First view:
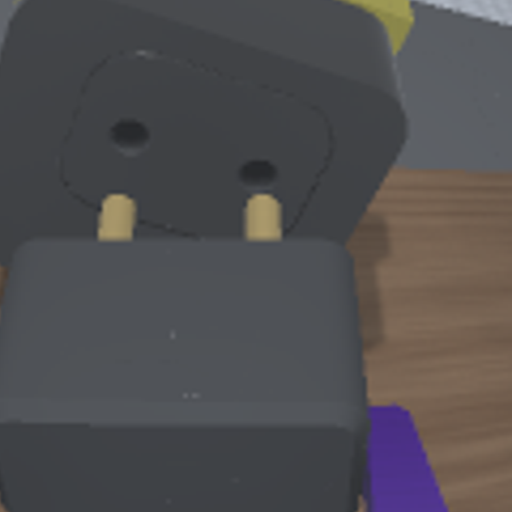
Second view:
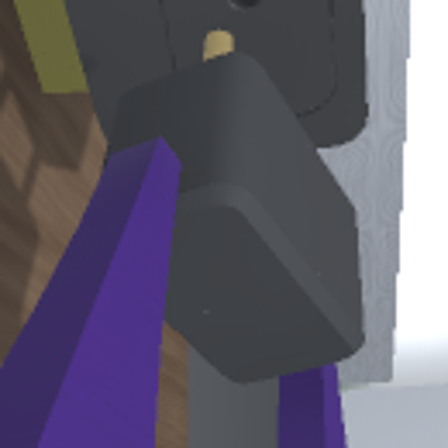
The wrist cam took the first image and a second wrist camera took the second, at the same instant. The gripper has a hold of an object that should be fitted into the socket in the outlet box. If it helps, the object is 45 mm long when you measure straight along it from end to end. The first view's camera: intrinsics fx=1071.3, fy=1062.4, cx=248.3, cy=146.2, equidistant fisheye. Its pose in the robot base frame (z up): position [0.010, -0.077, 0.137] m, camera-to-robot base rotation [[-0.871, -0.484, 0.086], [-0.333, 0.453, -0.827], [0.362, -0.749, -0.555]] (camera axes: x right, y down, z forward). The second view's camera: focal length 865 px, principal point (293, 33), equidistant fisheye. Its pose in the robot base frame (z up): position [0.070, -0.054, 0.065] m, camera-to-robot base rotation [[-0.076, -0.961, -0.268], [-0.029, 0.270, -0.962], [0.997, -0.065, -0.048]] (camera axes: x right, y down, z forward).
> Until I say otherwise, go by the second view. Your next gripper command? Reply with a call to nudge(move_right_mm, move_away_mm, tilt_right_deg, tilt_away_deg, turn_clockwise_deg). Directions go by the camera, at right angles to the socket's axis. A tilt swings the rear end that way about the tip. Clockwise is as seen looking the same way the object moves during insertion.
nudge(0.0, 0.0, 0, 0, 21)
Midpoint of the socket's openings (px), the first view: (194, 156)
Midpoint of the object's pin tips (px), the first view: (190, 205)
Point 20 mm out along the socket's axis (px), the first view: (188, 252)
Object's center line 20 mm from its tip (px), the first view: (184, 312)
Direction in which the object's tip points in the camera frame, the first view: [0.00, -0.60, 0.80]
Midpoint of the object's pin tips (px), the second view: (247, 81)
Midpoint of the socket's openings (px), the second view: (250, 42)
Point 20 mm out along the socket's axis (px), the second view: (245, 119)
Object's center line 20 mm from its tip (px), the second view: (242, 168)
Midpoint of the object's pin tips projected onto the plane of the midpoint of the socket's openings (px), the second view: (250, 41)
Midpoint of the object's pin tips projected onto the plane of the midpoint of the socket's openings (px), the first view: (194, 156)
